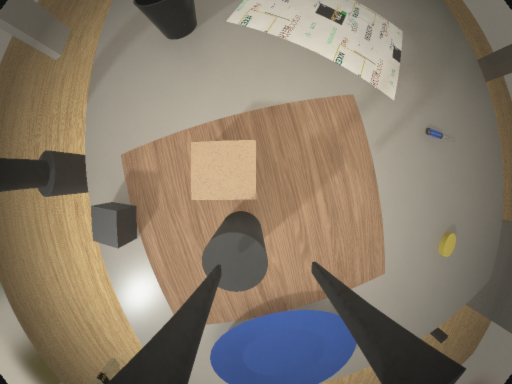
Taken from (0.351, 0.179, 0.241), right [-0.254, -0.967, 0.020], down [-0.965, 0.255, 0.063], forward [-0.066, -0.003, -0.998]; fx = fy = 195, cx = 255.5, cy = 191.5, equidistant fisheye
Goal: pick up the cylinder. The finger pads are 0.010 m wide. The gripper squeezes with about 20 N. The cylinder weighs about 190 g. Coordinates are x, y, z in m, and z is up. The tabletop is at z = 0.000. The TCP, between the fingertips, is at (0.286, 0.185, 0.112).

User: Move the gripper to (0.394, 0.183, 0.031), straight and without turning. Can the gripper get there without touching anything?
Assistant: No

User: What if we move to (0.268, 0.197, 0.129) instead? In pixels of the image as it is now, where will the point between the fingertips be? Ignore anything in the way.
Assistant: (257, 306)

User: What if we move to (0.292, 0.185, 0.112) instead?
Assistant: (265, 262)

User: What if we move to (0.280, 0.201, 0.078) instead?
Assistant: (248, 262)

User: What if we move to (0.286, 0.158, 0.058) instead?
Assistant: (288, 238)
